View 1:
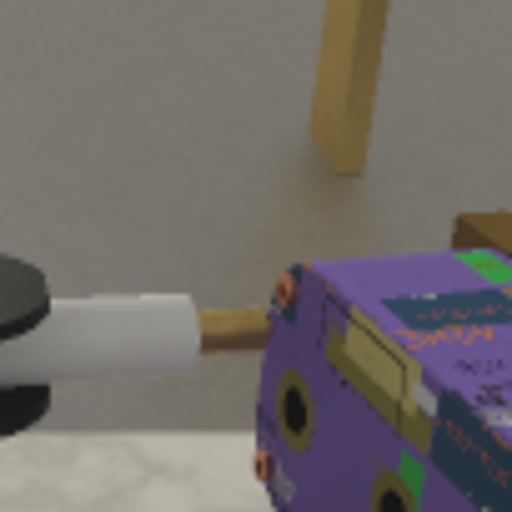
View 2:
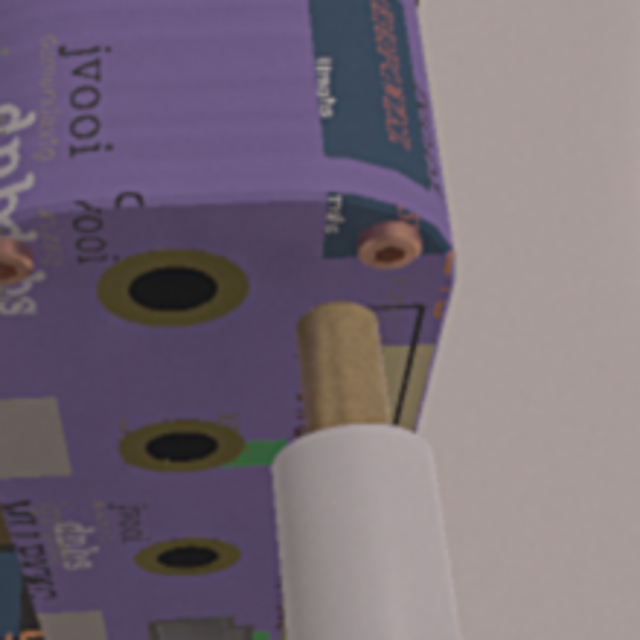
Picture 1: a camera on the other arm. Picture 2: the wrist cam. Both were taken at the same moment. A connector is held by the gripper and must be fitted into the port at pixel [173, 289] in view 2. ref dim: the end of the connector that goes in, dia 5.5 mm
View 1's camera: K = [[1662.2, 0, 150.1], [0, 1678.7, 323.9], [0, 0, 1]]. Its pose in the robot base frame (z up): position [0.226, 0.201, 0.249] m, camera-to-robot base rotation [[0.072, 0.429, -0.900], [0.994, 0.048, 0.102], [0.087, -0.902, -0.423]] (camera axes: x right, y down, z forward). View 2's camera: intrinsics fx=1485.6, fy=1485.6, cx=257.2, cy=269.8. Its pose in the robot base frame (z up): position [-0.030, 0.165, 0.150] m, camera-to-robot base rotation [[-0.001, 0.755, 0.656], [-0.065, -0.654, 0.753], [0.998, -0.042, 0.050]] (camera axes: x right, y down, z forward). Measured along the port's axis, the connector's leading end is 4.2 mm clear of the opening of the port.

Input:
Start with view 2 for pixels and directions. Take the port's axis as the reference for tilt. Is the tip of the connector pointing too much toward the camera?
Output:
No
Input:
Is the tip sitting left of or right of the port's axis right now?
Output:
right
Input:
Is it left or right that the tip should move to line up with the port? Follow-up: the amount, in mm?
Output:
left, 11 mm
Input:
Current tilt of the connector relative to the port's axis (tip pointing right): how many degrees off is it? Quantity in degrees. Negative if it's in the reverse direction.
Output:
-1
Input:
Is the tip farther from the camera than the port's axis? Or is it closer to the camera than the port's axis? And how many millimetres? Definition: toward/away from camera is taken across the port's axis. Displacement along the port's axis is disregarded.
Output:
closer, 2 mm
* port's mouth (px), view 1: x=294, y=410
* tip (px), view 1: x=266, y=328
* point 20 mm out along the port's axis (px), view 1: x=151, y=427
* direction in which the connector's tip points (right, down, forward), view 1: [0.94, -0.05, 0.33]
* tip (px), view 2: x=334, y=315
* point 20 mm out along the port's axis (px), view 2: x=183, y=563
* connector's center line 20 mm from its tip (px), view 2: x=368, y=598
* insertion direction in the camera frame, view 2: [-0.06, -0.85, 0.52]
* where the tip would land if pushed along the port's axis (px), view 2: x=329, y=262
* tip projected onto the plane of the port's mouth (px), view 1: x=295, y=325
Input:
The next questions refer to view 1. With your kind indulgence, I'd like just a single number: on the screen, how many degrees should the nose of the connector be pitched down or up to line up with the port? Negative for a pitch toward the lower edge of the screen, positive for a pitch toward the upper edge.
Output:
+2°
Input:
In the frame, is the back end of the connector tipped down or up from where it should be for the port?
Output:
up
